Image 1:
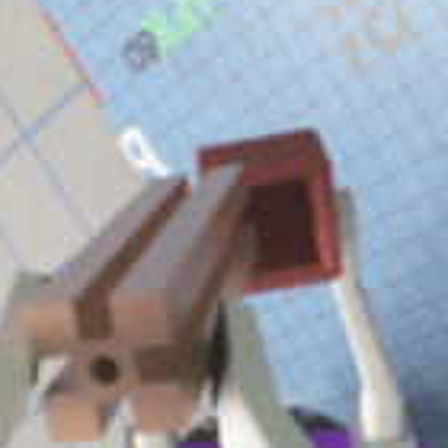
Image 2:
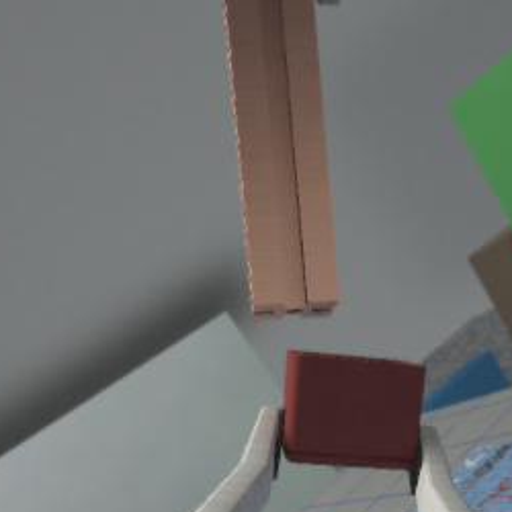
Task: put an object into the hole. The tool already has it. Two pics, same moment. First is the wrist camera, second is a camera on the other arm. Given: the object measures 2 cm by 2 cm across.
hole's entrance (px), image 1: [272, 230]
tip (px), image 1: [206, 216]
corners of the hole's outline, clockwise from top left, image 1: [218, 194], [313, 177], [324, 265], [233, 281]
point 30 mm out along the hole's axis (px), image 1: [285, 283]
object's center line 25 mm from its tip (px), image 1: [188, 243]
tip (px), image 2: [294, 311]
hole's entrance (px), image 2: [352, 357]
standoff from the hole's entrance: 10 mm
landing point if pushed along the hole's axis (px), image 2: [291, 350]
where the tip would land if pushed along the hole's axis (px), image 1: [204, 201]
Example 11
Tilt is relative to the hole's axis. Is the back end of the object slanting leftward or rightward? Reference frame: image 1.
It slants leftward.
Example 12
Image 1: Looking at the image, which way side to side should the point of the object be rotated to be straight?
Left
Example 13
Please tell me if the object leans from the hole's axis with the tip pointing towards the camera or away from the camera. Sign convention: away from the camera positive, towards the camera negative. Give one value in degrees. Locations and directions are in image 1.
10
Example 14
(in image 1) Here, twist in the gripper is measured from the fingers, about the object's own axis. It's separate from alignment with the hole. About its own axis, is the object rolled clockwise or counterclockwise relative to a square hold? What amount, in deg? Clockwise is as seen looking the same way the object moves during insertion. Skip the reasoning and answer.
20° counterclockwise
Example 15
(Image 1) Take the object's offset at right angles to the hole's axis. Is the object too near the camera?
Yes
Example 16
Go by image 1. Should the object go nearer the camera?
No
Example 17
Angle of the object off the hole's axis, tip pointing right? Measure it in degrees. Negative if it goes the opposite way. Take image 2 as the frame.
10
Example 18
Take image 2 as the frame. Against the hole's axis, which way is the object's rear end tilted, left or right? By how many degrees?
10° left
